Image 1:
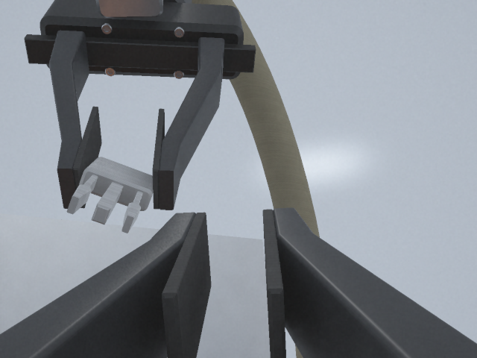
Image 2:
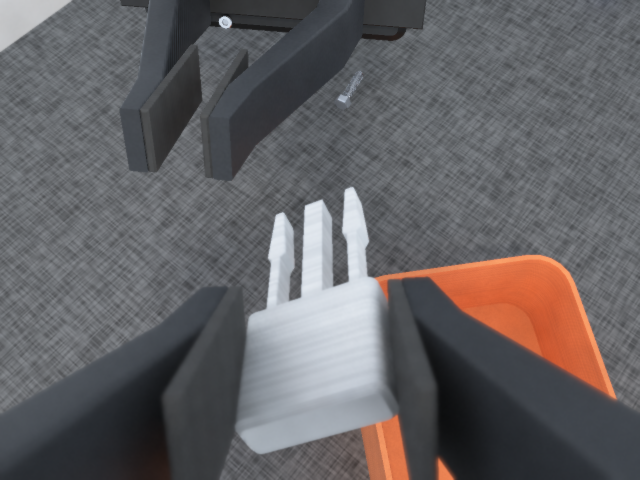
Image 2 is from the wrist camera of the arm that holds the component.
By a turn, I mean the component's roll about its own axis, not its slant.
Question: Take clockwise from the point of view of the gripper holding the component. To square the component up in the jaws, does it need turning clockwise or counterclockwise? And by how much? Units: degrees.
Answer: clockwise, 20 degrees
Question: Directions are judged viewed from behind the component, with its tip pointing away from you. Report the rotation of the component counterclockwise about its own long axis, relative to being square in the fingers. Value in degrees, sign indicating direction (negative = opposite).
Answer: 20
